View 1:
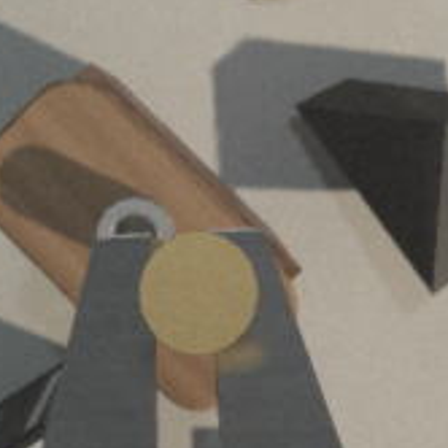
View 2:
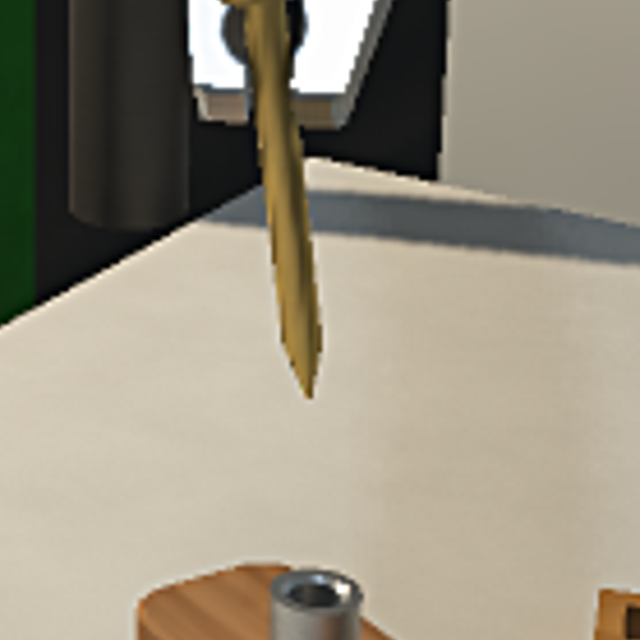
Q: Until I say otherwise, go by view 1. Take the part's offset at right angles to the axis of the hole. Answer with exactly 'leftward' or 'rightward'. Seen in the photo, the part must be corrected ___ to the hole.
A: leftward

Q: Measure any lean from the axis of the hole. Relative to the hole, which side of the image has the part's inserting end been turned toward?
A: Left

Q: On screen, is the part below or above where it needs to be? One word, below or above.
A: above

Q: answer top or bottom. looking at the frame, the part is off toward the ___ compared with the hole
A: top

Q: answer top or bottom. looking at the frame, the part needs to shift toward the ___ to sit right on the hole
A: bottom

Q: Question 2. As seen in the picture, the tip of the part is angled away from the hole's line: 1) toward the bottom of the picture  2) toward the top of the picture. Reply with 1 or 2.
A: 1
